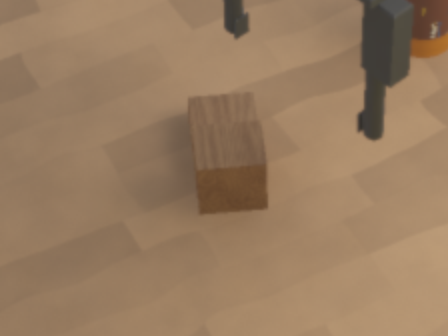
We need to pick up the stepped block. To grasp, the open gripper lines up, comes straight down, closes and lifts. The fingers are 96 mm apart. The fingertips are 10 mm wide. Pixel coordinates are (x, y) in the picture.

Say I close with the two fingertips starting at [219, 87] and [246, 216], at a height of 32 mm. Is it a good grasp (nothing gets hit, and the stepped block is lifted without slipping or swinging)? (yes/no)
yes
